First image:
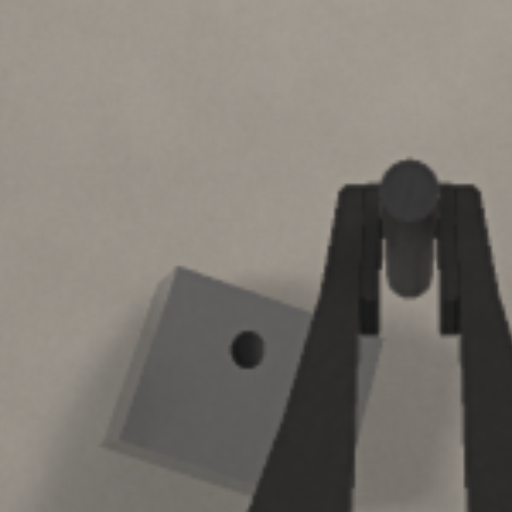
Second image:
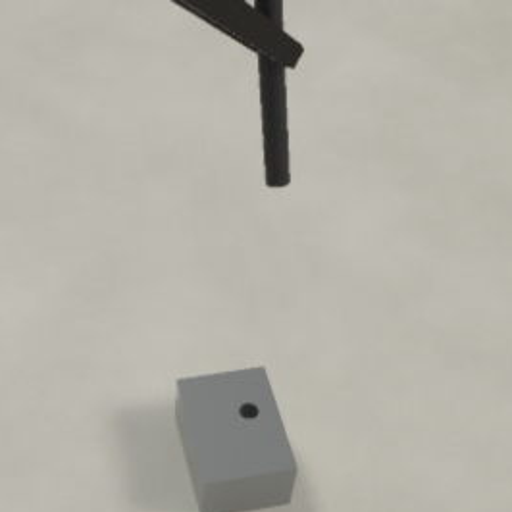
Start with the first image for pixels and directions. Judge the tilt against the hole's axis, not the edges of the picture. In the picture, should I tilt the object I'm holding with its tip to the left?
Yes
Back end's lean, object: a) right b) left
b
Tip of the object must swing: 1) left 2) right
1
